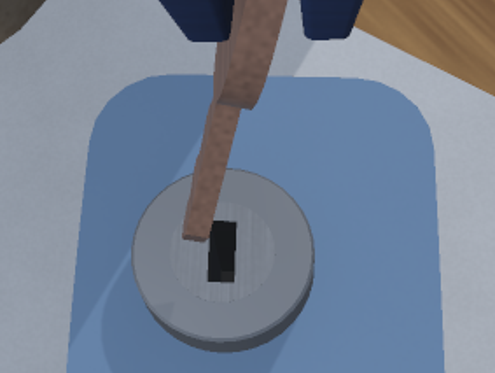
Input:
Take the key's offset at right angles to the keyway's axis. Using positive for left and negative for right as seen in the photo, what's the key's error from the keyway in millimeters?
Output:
+3.0 mm
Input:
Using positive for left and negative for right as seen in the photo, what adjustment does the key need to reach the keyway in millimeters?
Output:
-3.0 mm
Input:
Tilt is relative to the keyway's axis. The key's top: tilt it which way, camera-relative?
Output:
Toward the camera.
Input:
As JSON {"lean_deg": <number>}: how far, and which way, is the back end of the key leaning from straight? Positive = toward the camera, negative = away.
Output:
{"lean_deg": -28}
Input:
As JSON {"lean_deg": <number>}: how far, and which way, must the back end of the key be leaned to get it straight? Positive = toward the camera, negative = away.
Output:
{"lean_deg": 28}
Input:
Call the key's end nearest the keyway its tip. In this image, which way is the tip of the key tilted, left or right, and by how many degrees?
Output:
Left, 21 degrees
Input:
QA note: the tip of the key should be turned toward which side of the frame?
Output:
Right
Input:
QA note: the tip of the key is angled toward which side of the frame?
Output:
Left
